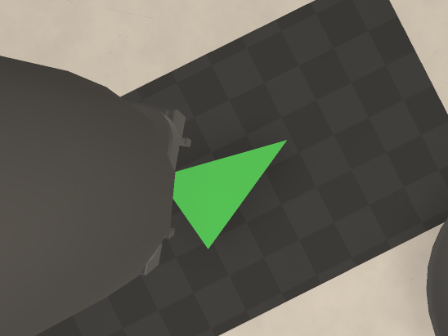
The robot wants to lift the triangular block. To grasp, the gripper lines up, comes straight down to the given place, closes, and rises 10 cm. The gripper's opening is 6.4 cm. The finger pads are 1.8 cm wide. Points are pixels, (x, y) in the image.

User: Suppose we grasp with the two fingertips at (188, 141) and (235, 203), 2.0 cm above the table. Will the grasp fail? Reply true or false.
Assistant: true
